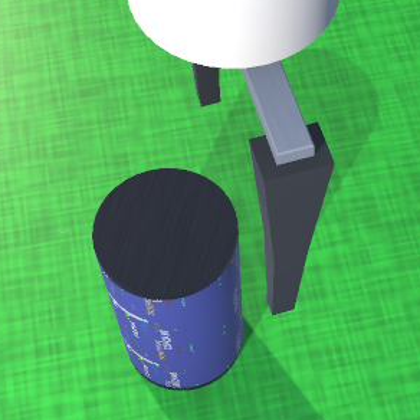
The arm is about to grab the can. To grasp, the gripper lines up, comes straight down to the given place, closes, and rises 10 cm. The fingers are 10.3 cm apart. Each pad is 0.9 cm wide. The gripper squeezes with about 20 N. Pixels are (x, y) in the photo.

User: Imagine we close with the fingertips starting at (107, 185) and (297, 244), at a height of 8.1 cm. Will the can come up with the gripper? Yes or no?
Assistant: No
